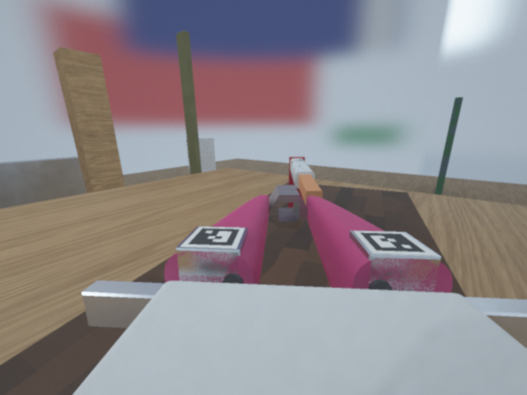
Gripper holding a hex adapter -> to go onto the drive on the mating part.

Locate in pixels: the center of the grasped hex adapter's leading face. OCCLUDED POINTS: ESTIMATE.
(284, 199)
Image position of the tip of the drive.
(313, 198)
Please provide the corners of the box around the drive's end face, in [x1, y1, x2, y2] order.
[305, 190, 322, 206]
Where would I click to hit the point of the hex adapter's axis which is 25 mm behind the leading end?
(288, 211)
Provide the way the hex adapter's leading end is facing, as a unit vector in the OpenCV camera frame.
[0.00, -0.28, 0.96]
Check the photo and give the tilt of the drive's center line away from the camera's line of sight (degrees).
19°
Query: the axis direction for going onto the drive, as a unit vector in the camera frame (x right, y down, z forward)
[0.07, -0.29, 0.96]
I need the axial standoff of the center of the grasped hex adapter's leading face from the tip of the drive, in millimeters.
5.8 mm
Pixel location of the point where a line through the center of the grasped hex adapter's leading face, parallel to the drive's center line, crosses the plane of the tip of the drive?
(284, 197)
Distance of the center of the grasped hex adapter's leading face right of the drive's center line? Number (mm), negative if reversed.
-21.4
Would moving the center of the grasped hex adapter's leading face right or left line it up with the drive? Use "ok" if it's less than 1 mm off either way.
Right
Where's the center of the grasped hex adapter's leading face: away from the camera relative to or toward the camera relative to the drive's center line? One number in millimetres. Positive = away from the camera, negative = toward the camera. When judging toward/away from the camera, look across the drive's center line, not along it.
-7.5
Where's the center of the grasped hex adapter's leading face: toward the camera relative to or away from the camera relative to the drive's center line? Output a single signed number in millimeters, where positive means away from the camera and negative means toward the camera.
-7.5
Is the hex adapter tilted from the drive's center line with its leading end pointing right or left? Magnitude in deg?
Left, 4°
